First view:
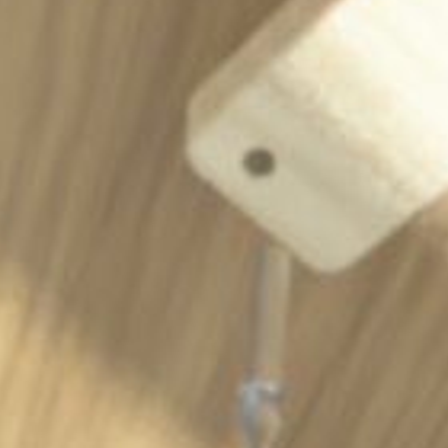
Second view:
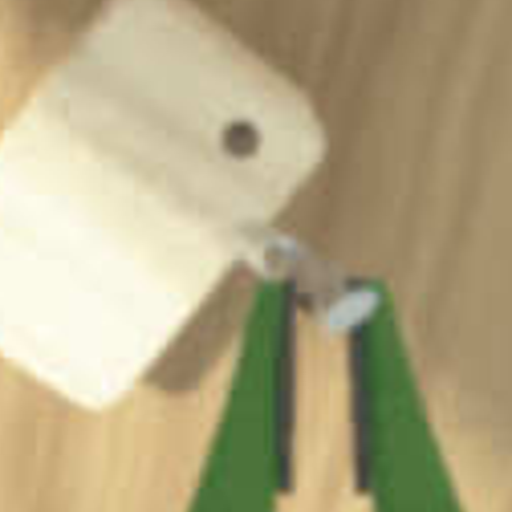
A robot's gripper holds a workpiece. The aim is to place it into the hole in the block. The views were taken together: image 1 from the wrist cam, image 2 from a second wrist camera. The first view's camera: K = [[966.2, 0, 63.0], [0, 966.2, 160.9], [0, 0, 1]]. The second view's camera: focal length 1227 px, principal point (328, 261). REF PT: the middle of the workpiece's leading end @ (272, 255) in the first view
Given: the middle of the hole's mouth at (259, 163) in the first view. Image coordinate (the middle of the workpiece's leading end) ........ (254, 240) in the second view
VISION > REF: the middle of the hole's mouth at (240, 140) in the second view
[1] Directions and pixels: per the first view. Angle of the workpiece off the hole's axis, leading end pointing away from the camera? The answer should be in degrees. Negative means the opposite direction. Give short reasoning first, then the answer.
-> If it were straight, the workpiece would be seen about 32° from end-on
It's seen about 44° from end-on
Its rear end leans 44 - 32 = 12° farther from the camera, so its leading end points closer to the camera
So: -12

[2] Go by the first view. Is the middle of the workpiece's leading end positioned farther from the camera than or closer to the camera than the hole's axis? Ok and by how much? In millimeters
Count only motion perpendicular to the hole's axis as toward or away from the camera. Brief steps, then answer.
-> The first view: leading end at (272, 255), hole at (259, 163)
The second view: leading end at (254, 240), hole at (240, 140)
Let g be the gap along the axis, d the offset away from the first view's camera, and s the offset to the right in the first view
s ≈ 0.6 mm
In the first view it looks 14.9 mm out along the axis: 0.44 g + 0.9 d = 14.9
In the second view it looks 14.0 mm out along the axis: 0.25 g - 0.97 d + 0.05 s = 14.0
Solving: g = 41.5 mm, d = -3.7 mm
So: 3.7 mm closer
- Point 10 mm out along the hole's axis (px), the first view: (261, 186)
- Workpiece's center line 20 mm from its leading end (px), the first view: (264, 351)
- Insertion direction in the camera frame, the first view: [0.13, -0.44, 0.89]
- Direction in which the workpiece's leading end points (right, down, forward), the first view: [0.22, -0.62, 0.75]
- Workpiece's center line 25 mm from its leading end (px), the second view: (282, 261)
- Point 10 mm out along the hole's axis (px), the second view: (242, 155)
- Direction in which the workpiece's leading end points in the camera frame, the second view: [-0.20, -0.12, 0.97]
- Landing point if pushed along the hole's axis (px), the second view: (241, 161)
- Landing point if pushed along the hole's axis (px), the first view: (260, 146)
